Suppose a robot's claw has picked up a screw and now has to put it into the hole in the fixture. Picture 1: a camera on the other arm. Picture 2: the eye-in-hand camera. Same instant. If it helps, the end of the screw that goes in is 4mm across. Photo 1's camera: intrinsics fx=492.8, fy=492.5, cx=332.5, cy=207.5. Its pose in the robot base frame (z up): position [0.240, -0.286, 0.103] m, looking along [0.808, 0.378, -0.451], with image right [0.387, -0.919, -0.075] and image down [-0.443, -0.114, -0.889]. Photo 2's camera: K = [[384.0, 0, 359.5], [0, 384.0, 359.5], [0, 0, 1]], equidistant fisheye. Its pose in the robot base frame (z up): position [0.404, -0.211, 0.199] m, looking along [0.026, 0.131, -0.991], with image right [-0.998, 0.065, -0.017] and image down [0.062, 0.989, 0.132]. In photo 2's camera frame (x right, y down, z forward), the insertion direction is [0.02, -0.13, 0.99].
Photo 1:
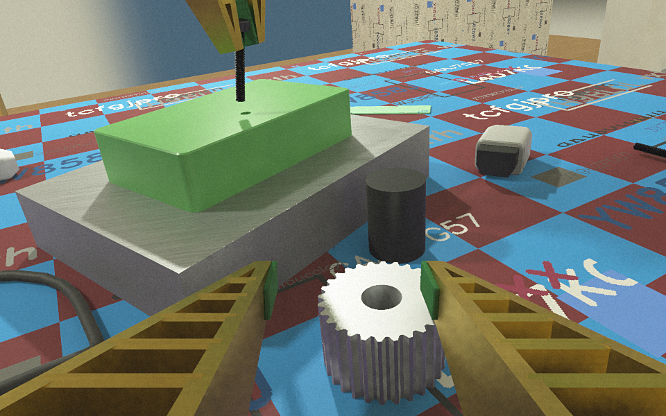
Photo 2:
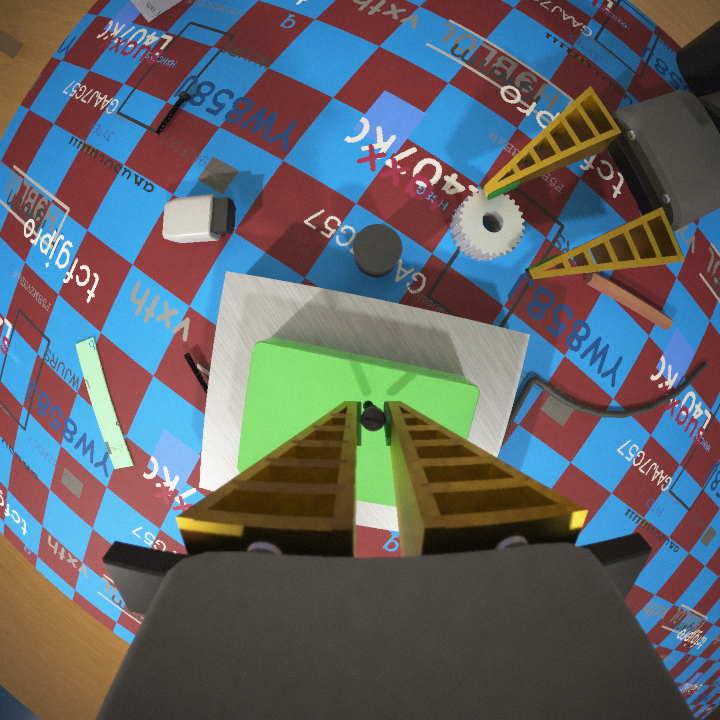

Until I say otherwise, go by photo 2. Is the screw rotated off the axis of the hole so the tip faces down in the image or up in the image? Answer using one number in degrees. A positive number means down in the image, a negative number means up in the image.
9
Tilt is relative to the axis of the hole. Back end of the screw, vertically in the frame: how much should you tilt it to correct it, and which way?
9°, down
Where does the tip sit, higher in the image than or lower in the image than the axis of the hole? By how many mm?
0 mm
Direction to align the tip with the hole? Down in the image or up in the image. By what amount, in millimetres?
0 mm
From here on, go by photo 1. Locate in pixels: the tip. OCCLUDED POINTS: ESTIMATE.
[240, 100]
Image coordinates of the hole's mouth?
[245, 113]
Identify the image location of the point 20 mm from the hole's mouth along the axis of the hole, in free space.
[237, 63]
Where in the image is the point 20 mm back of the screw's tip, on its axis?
[239, 49]
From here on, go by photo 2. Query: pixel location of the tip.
[373, 409]
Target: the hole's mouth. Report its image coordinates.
[368, 405]
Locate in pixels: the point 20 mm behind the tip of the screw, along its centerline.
[373, 415]
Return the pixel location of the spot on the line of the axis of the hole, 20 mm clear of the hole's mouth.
[368, 420]
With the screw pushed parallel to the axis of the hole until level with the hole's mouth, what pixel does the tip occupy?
[373, 406]
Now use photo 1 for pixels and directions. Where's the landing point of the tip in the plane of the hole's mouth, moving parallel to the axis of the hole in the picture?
[242, 114]
